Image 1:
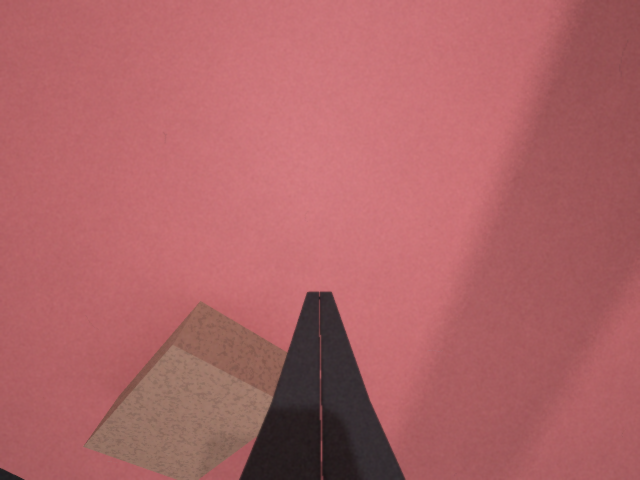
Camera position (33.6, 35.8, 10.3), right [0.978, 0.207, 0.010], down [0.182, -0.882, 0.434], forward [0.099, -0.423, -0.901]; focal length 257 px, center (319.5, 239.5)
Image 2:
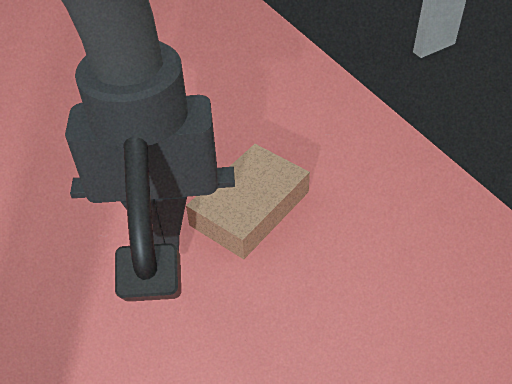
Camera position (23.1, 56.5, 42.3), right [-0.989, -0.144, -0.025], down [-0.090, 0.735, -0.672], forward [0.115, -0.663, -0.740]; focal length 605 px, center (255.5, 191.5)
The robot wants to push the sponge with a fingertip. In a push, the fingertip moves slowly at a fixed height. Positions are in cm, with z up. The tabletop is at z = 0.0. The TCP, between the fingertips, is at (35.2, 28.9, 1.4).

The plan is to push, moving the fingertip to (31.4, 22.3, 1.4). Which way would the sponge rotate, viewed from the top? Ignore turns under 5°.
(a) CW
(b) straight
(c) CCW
b
